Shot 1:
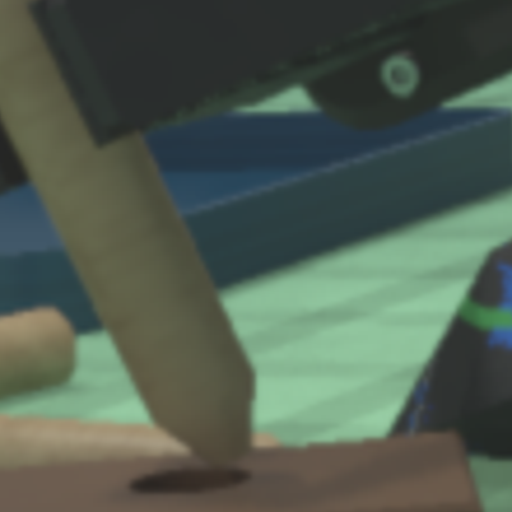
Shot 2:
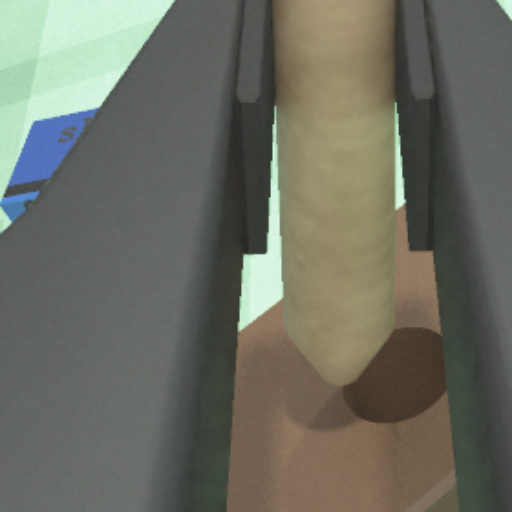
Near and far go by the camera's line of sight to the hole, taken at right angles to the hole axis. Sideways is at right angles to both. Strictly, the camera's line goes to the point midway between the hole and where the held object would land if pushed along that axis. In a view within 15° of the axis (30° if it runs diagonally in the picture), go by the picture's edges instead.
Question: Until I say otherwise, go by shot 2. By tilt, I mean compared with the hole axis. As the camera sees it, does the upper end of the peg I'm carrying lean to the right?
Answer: Yes
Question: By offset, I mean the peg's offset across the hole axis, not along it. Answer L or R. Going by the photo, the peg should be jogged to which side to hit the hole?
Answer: R
